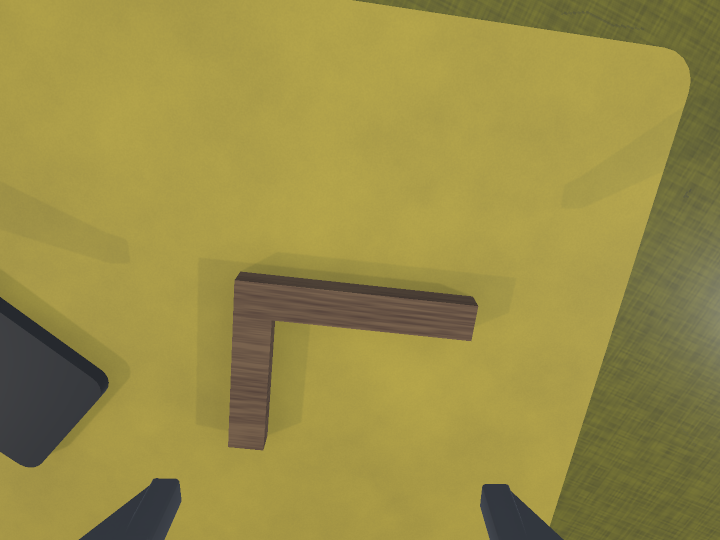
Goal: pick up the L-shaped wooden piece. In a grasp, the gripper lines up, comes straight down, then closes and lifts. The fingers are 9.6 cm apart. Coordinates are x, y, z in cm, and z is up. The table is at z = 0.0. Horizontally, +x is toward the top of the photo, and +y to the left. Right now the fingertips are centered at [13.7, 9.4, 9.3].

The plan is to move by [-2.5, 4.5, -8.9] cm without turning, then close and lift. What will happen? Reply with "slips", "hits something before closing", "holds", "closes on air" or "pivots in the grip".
holds
